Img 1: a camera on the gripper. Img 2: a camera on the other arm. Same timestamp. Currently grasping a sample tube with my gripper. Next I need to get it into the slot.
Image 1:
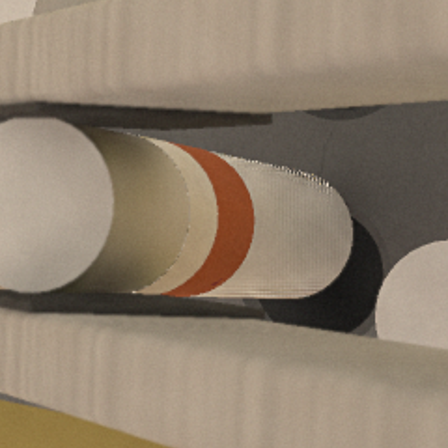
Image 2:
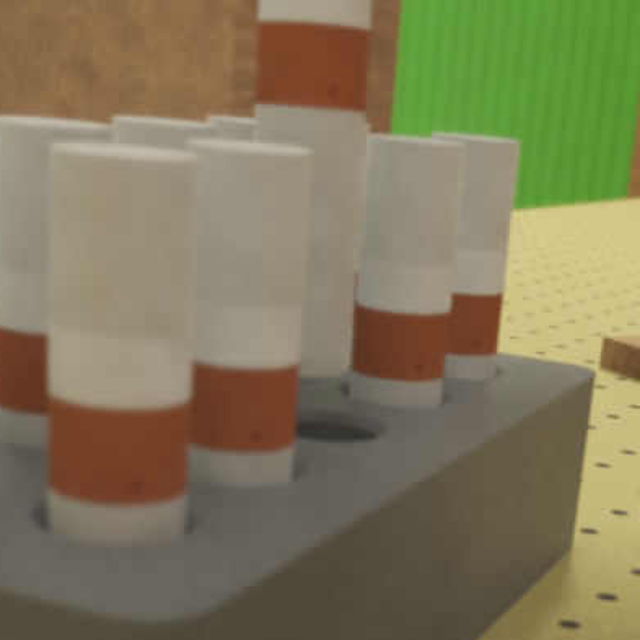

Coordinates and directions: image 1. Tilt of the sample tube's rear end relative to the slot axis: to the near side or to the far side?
Near side

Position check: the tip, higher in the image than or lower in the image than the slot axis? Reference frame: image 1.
Higher

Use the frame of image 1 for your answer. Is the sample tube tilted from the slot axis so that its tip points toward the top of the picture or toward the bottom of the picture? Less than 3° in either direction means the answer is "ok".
ok

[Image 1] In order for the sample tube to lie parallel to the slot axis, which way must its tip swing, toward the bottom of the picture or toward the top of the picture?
Up
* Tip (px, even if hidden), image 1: (291, 234)
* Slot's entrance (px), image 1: (312, 273)
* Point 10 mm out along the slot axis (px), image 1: (274, 274)
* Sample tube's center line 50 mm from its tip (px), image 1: (70, 208)
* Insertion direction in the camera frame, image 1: [0.55, 0.04, 0.83]
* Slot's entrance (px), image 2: (323, 425)
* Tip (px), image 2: (297, 369)
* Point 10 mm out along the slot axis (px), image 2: (329, 338)
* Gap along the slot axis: 6.0 mm
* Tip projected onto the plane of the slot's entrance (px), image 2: (294, 420)
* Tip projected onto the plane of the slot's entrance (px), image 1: (313, 234)

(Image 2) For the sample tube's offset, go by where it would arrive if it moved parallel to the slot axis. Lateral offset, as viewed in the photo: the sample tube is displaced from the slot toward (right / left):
Left

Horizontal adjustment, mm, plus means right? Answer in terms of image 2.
3.4 mm
